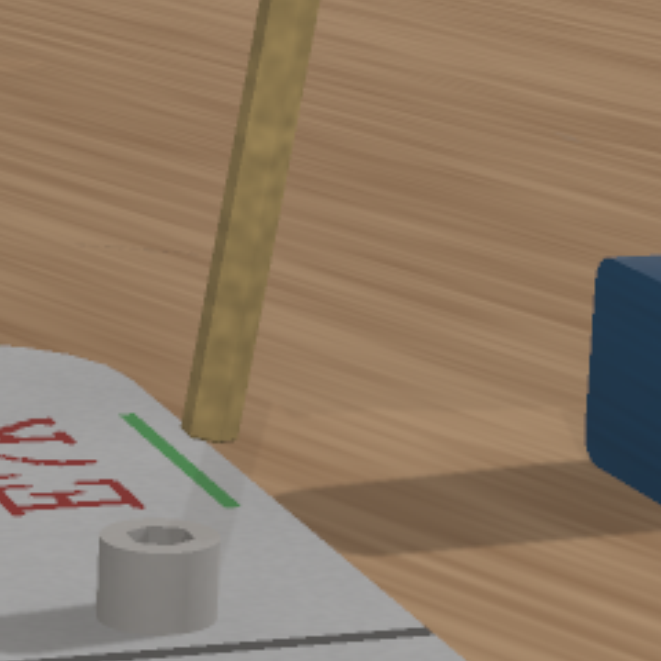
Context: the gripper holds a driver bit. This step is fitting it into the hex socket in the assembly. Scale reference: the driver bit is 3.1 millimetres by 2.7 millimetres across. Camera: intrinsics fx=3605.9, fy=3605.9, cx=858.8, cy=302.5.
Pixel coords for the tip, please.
(208, 436)
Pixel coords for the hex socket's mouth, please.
(160, 535)
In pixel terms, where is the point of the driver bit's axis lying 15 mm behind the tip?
(258, 166)
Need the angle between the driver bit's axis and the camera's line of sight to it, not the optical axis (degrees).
76
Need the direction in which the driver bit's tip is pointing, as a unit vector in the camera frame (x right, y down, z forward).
[-0.21, 0.96, 0.17]
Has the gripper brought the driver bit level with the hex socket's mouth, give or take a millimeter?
No
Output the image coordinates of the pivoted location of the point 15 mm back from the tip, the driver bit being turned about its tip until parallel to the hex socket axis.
(220, 163)
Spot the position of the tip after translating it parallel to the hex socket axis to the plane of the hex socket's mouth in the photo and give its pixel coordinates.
(202, 573)
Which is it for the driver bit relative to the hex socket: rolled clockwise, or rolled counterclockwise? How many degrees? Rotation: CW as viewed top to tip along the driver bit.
1° counterclockwise
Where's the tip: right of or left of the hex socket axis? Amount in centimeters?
0.24 cm right
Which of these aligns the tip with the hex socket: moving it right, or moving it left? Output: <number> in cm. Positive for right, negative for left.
-0.24
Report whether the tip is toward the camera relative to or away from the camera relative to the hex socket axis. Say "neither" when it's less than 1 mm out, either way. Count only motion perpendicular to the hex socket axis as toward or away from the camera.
Toward
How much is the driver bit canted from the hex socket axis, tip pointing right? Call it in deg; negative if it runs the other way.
-8
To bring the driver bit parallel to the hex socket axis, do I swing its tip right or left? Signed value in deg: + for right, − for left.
+8
